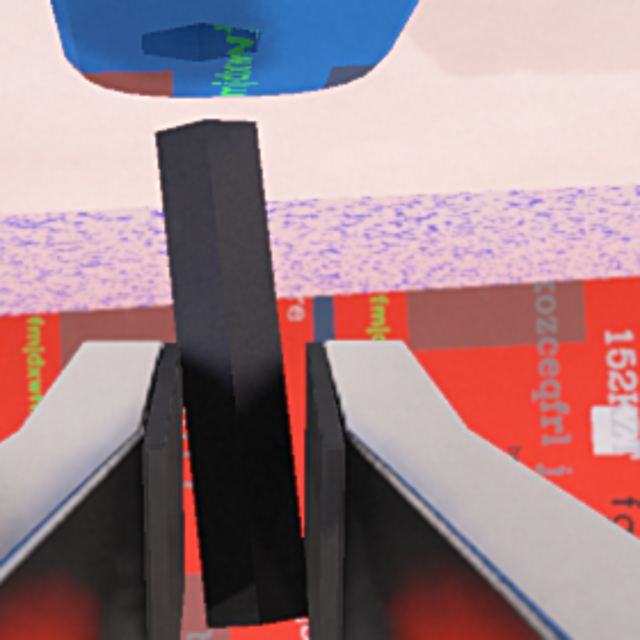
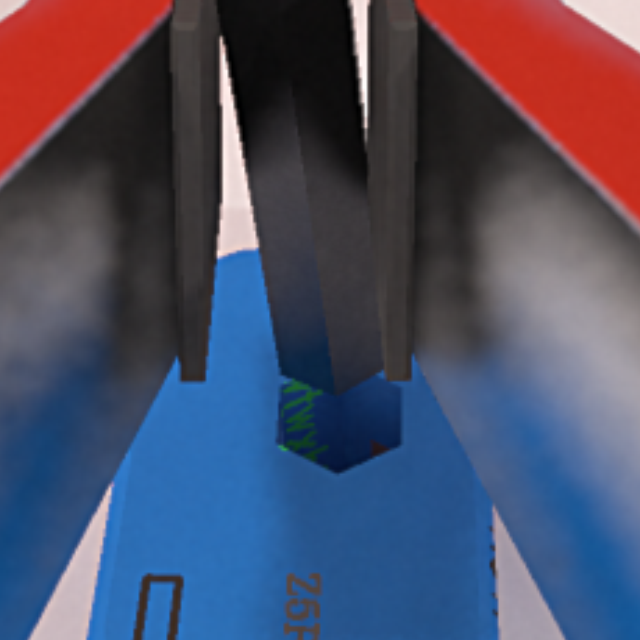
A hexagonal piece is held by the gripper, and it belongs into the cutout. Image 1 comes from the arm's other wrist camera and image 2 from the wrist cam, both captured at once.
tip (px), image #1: [206, 133]
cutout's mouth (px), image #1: [200, 43]
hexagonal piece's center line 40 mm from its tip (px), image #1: [257, 602]
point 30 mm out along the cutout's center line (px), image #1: [213, 393]
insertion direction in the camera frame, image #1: [-0.04, -1.00, 0.07]
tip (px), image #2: [334, 345]
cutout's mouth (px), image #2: [339, 415]
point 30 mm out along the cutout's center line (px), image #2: [330, 140]
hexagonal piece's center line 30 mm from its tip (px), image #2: [294, 58]
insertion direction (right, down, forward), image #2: [0.03, 0.82, 0.57]
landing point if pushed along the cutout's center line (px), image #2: [337, 409]
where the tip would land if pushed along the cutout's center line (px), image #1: [203, 45]
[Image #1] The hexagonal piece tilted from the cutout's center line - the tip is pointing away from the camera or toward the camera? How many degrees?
away, 1°
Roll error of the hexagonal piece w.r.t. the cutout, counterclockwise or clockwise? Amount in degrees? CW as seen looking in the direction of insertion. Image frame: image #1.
counterclockwise, 3°
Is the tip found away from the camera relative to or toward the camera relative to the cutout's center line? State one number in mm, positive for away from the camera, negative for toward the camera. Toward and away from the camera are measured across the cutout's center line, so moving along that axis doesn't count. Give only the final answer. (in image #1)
0.6
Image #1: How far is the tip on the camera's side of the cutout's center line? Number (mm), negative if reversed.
-0.6
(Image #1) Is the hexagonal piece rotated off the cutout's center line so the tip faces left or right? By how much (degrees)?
left, 4°
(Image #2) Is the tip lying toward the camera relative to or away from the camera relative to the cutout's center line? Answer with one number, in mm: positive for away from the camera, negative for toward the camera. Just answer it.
0.6
